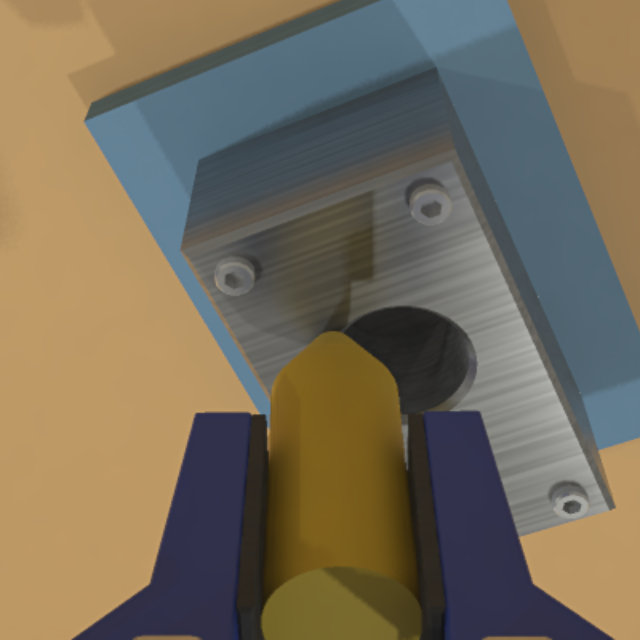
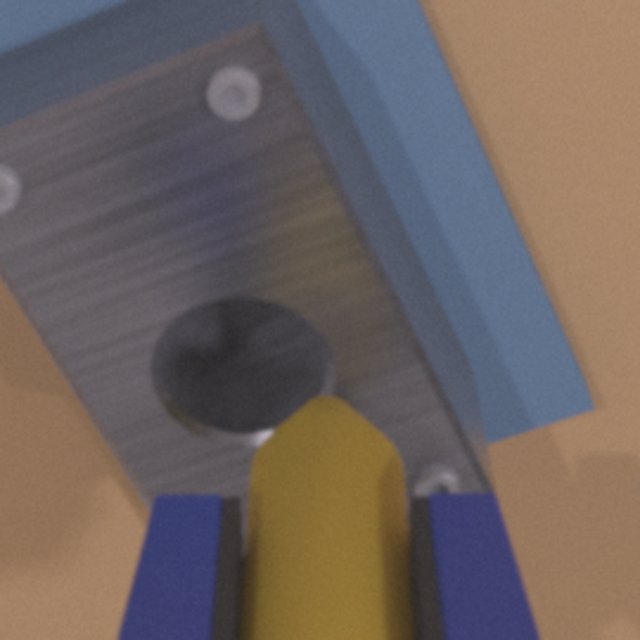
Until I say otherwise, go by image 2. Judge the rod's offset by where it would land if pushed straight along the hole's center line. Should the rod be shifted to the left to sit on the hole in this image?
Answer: Yes
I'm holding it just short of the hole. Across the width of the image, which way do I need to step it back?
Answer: To the left.
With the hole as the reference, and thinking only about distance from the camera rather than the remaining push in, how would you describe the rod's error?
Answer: Further from the camera than the target
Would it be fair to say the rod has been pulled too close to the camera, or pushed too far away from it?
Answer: pushed
